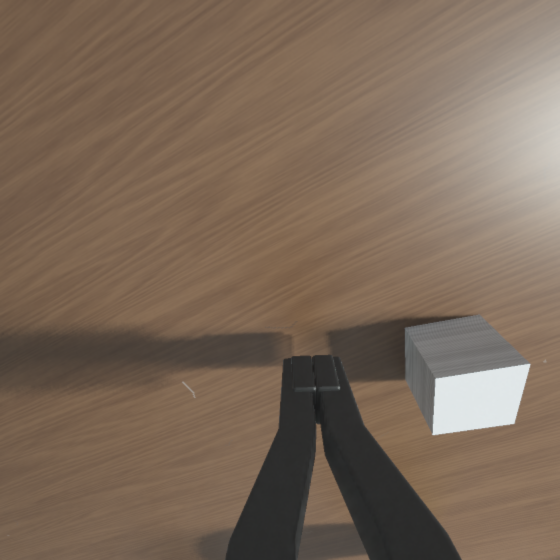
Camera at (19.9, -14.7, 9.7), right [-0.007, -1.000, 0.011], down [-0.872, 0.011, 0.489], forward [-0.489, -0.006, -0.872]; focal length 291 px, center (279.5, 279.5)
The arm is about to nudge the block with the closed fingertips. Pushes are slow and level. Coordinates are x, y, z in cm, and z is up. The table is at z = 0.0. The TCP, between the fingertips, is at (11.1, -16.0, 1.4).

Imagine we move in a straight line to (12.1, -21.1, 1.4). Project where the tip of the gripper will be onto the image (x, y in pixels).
(447, 350)

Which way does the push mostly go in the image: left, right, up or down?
right

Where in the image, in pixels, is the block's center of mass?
(456, 373)

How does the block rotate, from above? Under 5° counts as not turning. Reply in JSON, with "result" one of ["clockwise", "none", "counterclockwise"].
{"result": "clockwise"}
